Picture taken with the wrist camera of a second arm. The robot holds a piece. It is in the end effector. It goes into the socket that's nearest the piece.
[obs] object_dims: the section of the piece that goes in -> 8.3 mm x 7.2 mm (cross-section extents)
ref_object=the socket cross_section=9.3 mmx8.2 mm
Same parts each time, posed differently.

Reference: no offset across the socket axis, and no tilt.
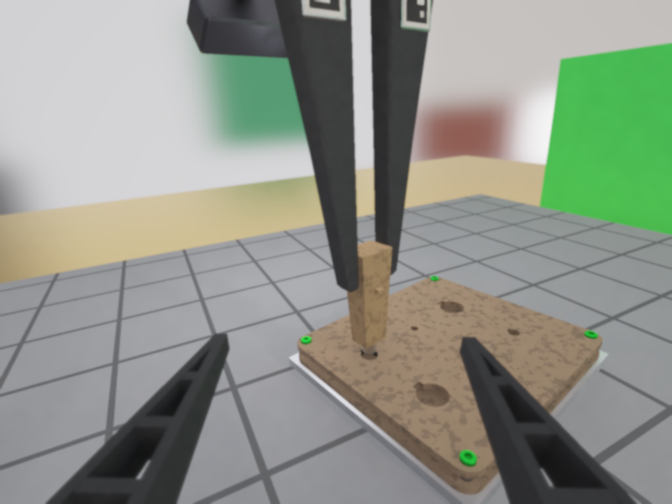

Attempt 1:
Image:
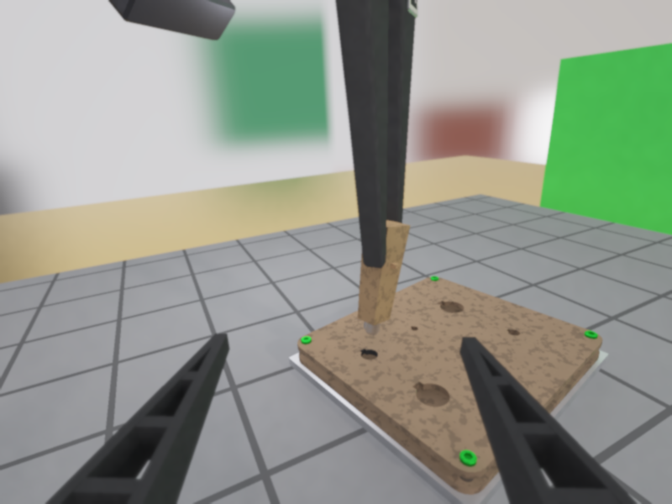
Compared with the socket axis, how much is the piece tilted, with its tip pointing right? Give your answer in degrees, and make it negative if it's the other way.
-9

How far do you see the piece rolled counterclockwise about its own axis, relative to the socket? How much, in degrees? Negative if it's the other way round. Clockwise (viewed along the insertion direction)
7

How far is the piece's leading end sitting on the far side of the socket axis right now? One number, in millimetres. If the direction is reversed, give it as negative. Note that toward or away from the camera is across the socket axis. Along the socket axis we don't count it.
1.8

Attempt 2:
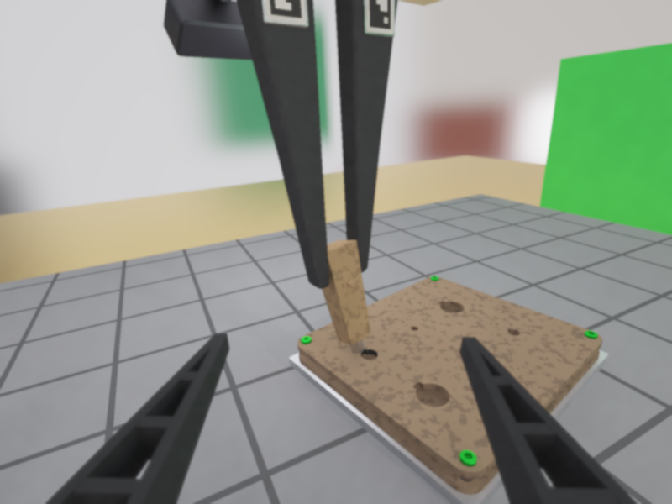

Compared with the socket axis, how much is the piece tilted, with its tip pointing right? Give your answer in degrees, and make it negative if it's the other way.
11

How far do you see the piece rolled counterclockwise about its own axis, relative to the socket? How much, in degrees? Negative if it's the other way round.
1

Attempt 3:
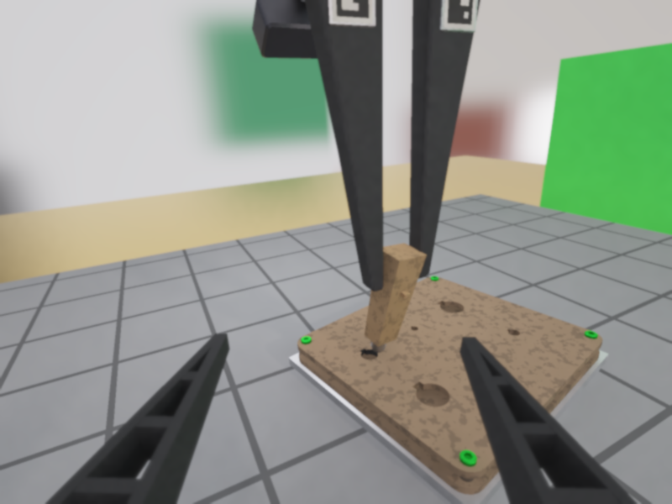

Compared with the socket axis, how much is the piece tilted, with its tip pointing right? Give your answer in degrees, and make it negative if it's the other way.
-12

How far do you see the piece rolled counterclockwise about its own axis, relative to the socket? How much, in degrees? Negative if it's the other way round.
-1

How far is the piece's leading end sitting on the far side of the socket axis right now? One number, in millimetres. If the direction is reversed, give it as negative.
3.4

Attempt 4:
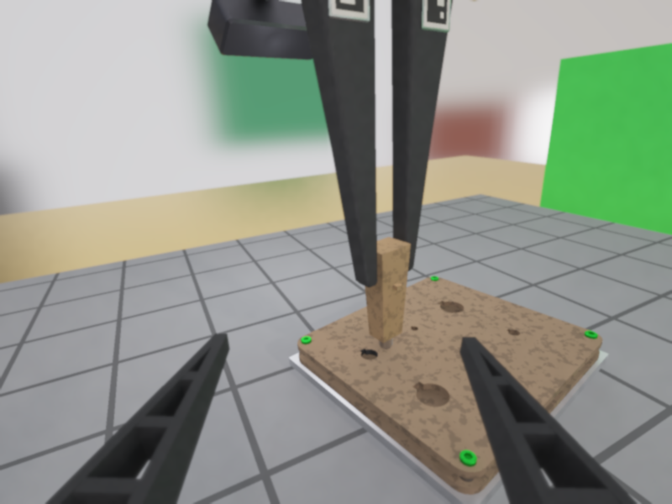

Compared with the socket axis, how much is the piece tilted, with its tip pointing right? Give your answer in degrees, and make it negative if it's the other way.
0

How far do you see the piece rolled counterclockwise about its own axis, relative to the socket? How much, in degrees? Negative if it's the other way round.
-1

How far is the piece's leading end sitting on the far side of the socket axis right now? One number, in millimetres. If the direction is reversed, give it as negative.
4.9

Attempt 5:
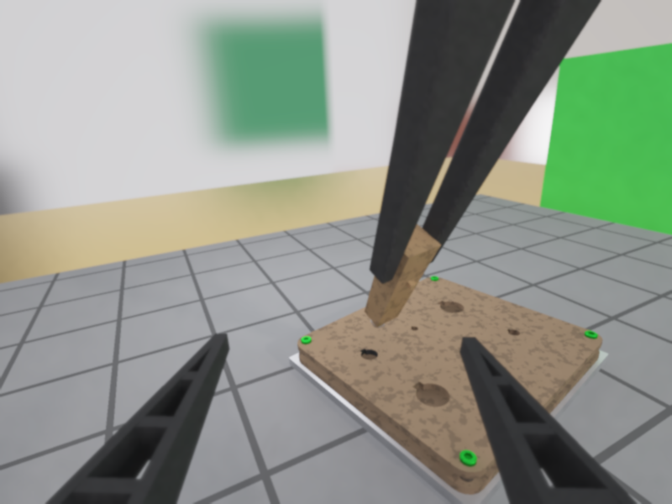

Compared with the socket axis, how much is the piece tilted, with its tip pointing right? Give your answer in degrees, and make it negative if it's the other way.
-15

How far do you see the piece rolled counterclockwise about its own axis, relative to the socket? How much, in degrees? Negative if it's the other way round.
-2

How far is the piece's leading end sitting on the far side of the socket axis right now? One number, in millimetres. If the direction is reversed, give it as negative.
1.7

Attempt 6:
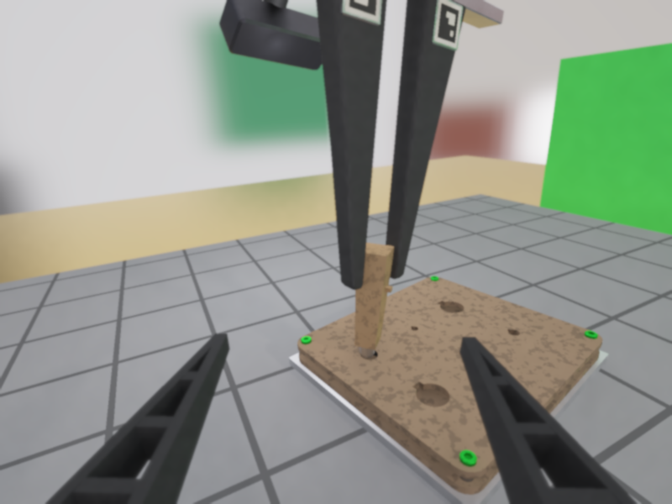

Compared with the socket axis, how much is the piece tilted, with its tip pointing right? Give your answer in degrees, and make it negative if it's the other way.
-6

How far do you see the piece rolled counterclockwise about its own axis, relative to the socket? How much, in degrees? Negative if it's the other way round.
32

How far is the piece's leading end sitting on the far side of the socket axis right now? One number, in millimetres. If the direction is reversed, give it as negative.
-1.0

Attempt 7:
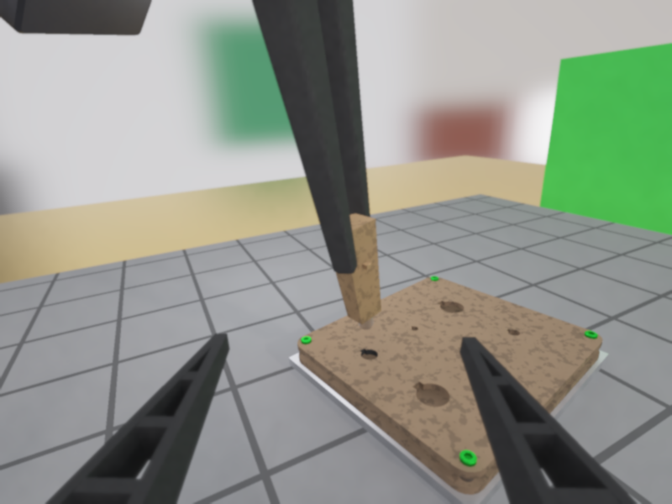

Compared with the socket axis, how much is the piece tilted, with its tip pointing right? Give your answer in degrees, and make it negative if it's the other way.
7

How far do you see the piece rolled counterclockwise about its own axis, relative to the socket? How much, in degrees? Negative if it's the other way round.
0

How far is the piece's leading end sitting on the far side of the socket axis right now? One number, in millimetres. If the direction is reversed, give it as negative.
1.1
